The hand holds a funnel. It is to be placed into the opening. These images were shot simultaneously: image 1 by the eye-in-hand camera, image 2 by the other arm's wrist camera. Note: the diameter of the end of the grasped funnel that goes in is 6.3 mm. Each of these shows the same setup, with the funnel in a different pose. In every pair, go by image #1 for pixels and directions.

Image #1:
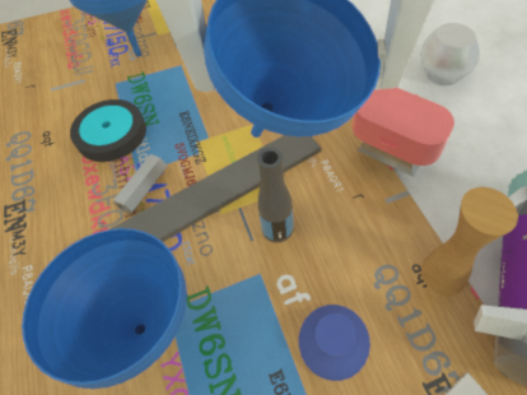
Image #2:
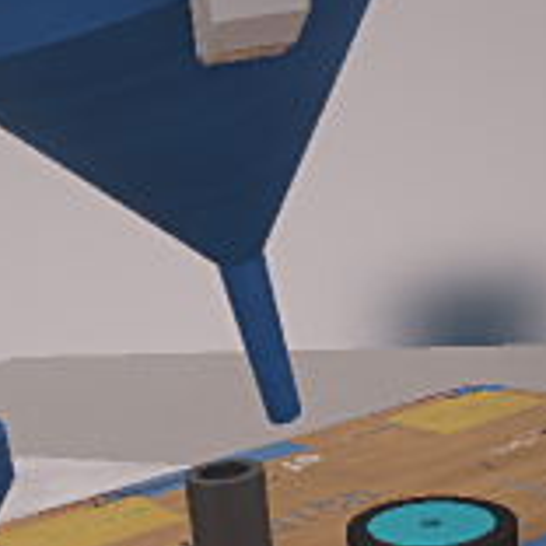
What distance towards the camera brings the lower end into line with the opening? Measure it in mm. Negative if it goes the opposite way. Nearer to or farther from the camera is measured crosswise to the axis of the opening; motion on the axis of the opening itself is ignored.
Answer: 11.7

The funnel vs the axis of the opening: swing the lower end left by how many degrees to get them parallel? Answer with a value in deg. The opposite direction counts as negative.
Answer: -15

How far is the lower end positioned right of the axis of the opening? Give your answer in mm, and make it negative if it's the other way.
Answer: -5.0

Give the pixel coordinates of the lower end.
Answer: x=256, y=132

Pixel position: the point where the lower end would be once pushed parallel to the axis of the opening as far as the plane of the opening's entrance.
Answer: x=256, y=139

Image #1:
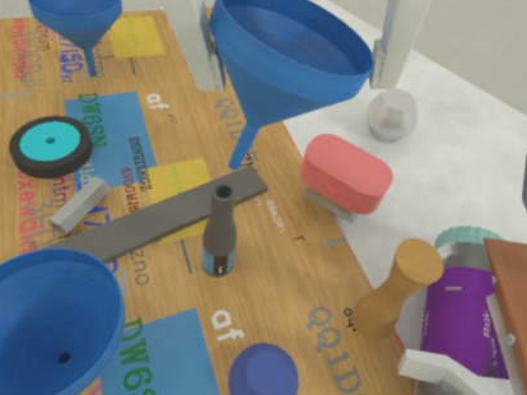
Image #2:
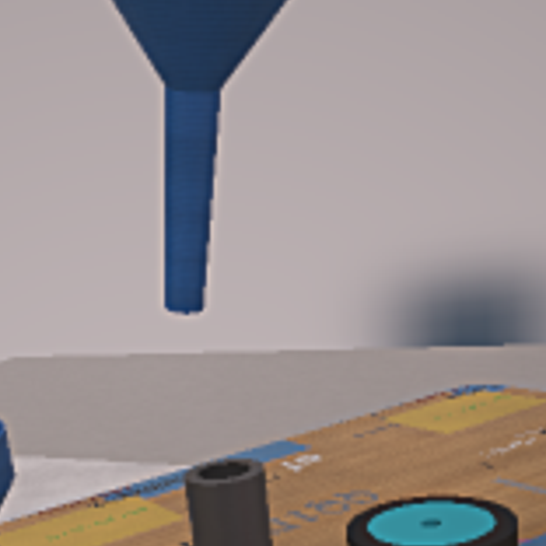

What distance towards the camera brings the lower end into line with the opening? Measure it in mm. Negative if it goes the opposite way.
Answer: -3.1

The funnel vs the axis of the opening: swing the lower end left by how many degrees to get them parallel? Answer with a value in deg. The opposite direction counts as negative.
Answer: -15

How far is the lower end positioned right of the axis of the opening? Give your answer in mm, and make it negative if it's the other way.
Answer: 3.4

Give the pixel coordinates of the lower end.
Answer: x=233, y=166

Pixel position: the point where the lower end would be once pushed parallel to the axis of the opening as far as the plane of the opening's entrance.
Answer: x=230, y=197

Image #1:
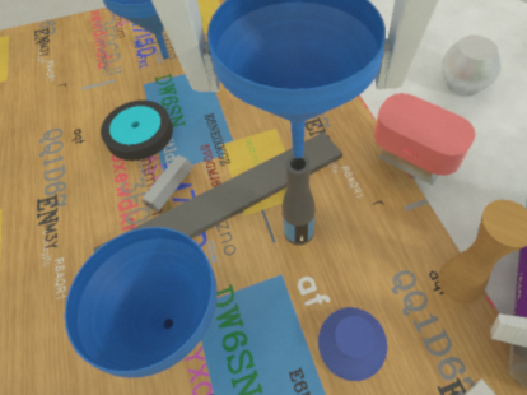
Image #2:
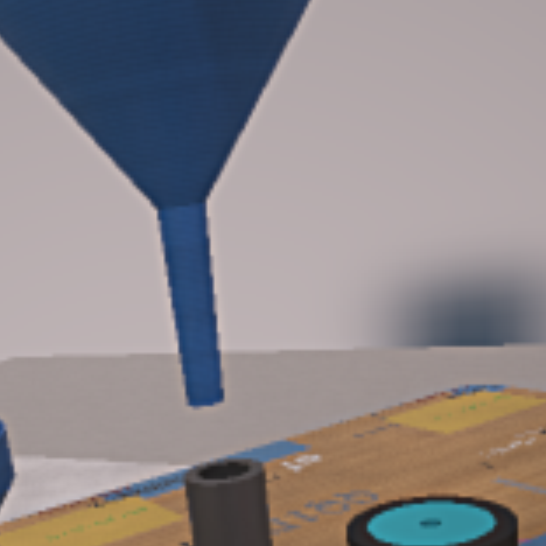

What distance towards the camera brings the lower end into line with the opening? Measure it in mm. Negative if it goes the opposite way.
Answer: -1.4

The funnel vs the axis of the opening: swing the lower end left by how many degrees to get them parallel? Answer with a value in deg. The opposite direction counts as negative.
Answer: 0

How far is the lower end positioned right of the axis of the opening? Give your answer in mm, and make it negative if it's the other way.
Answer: 0.2

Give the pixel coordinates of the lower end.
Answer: x=298, y=153

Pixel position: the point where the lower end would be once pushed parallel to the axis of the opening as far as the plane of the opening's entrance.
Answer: x=298, y=166

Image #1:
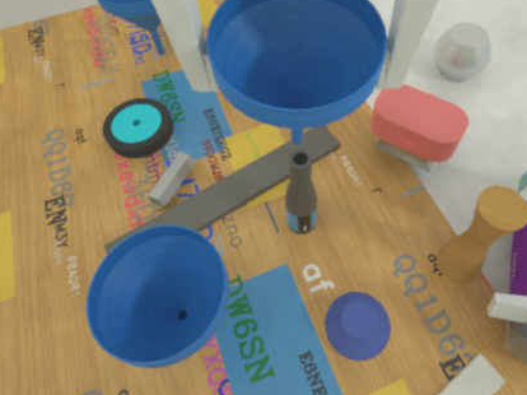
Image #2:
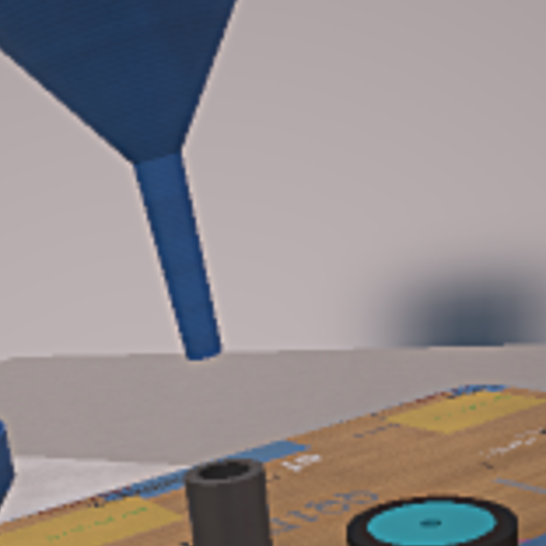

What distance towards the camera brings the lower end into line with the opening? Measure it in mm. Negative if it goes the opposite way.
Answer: -0.5

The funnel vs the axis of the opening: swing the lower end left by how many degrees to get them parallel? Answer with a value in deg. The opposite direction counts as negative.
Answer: -1

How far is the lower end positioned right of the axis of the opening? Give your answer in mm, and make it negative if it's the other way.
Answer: -1.4

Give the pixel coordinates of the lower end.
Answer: x=296, y=140

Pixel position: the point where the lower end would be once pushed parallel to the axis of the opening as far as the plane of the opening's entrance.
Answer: x=297, y=159

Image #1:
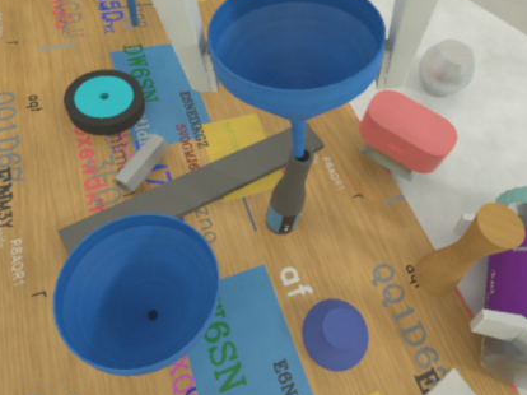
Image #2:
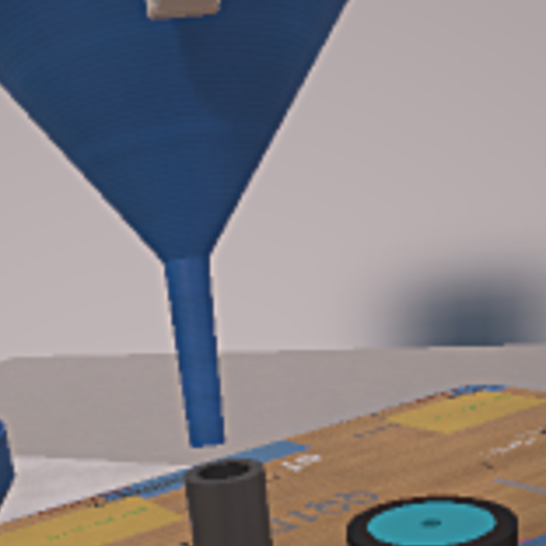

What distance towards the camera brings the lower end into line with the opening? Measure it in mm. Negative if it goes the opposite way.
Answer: -2.1

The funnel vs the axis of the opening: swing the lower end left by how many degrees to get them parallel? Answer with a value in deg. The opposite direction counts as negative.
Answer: 10

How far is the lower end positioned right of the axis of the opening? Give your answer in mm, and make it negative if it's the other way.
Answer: -1.9

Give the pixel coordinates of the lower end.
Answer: x=298, y=153

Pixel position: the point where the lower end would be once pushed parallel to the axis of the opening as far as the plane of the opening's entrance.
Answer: x=297, y=157

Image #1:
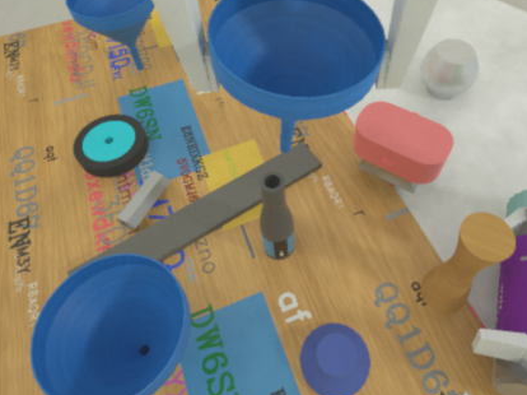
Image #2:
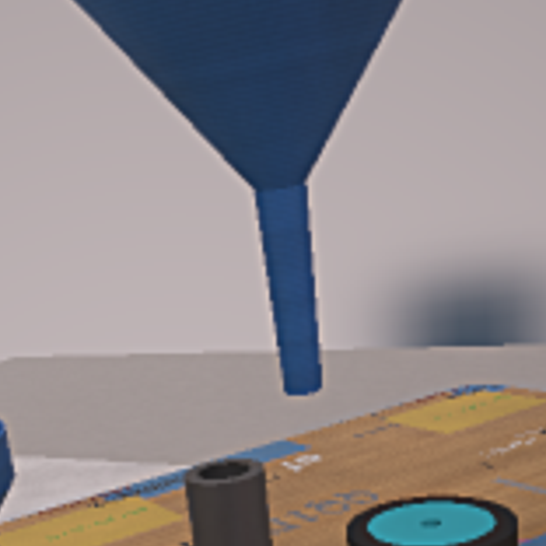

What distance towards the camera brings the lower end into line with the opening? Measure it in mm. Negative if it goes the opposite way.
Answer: 10.4

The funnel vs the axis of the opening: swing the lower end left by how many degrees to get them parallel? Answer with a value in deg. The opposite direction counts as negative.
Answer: -5

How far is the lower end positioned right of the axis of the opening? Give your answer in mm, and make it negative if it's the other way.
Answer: 7.3

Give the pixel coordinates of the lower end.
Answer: x=285, y=148

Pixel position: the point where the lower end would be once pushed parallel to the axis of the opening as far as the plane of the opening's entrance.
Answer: x=285, y=162
